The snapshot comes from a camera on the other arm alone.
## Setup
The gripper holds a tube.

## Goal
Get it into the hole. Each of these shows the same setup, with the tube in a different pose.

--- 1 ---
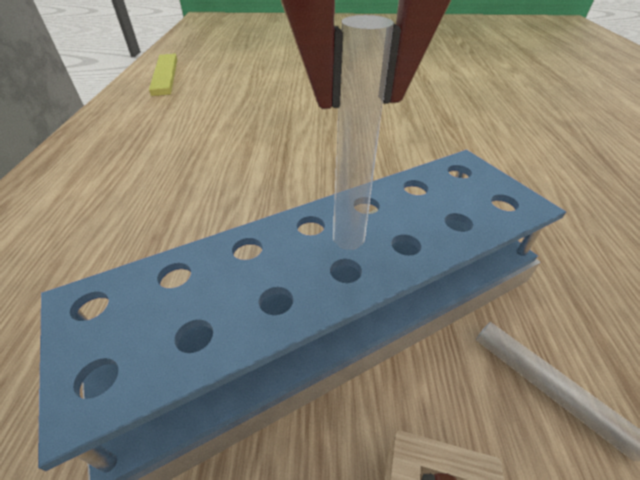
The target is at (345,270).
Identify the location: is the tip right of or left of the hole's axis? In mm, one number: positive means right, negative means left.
0
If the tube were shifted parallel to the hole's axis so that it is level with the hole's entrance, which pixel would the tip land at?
(345,270)
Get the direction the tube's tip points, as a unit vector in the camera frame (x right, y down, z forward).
[0.00, 0.71, 0.71]
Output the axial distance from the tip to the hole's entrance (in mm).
16 mm

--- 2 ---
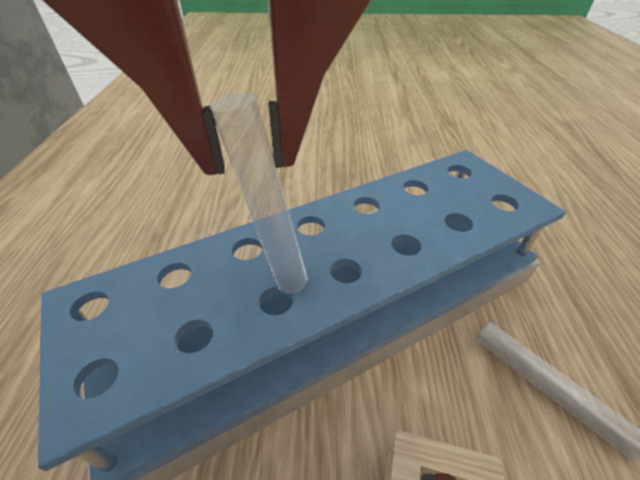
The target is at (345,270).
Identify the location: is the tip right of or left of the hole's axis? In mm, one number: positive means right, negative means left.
-19
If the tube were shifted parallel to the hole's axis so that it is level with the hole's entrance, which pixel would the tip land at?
(293,286)
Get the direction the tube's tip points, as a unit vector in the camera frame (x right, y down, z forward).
[0.16, 0.72, 0.67]
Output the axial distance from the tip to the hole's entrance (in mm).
2 mm

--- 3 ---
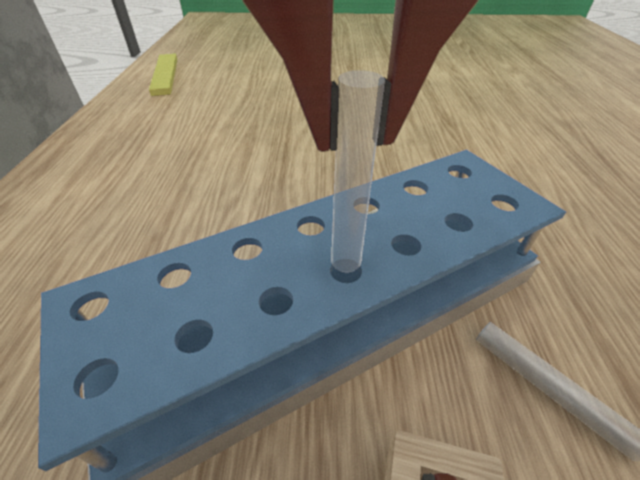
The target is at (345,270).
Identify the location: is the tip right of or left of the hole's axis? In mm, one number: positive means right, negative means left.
0
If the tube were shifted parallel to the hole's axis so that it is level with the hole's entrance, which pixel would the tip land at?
(345,270)
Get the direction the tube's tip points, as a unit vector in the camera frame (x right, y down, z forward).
[0.00, 0.71, 0.71]
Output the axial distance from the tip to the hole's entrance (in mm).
5 mm

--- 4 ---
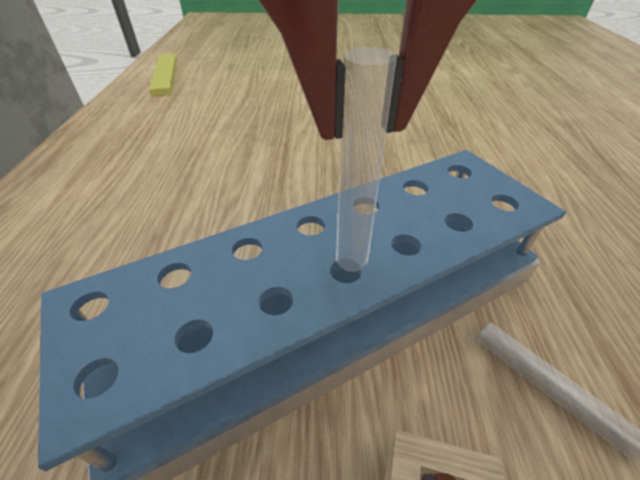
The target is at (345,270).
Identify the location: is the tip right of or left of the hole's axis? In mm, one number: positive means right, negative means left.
+2
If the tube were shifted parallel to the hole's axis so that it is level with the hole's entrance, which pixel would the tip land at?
(349,281)
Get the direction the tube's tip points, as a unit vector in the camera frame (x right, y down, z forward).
[0.01, 0.70, 0.72]
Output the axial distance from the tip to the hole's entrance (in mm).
12 mm

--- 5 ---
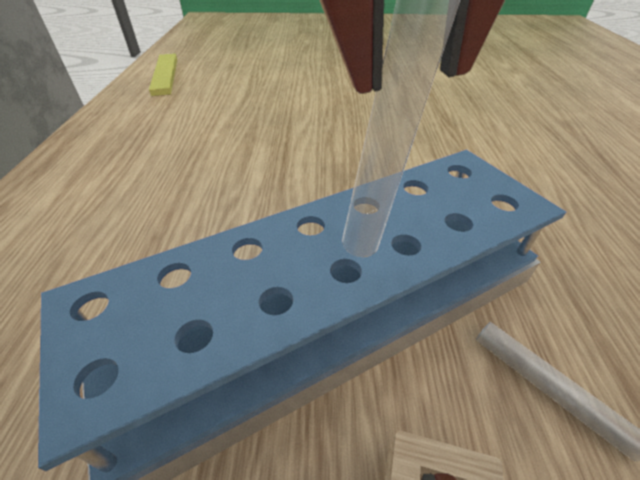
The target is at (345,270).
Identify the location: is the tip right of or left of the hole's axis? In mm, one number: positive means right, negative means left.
+4
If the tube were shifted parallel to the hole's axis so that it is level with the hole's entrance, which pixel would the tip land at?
(353,297)
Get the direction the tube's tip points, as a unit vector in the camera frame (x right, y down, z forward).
[-0.12, 0.72, 0.68]
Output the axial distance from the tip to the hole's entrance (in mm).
26 mm

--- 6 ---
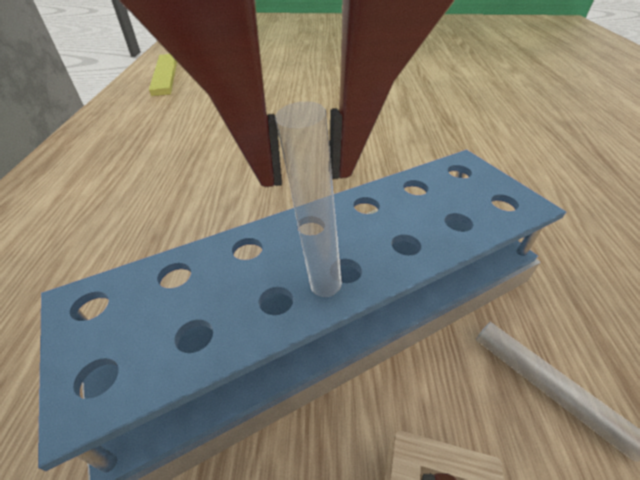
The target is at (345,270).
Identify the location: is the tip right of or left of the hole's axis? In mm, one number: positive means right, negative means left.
-7
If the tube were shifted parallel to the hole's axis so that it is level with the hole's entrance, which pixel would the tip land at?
(325,290)
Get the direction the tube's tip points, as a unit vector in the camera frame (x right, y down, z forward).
[0.10, 0.65, 0.75]
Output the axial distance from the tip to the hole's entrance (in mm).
3 mm

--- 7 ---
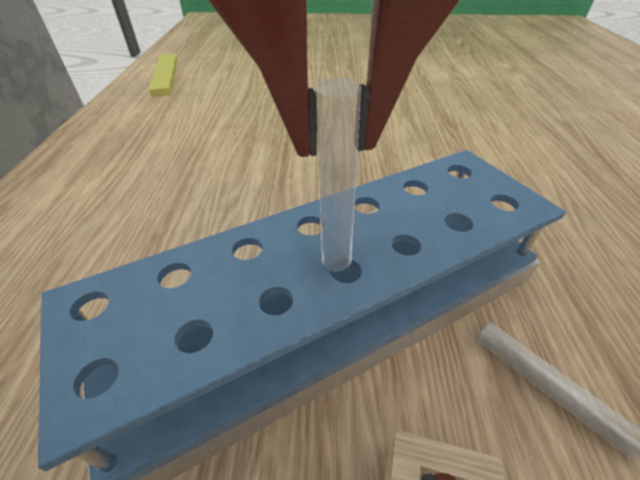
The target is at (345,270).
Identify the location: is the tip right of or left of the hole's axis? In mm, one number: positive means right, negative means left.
-4
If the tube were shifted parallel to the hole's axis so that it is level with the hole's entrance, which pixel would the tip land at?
(336,266)
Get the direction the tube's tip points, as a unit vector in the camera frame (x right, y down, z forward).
[0.03, 0.68, 0.73]
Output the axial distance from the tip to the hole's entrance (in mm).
3 mm

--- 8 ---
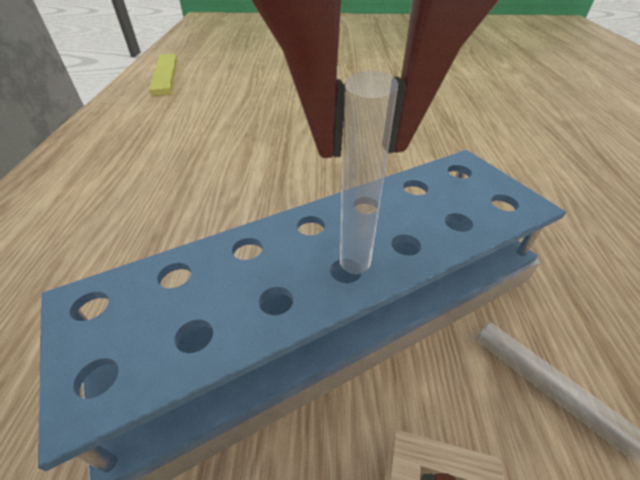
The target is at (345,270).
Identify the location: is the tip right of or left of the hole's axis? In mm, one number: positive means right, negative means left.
+3
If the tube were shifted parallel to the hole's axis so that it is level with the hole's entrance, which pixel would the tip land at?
(353,277)
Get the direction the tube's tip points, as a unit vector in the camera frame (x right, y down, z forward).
[0.03, 0.61, 0.79]
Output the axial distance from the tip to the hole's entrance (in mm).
8 mm
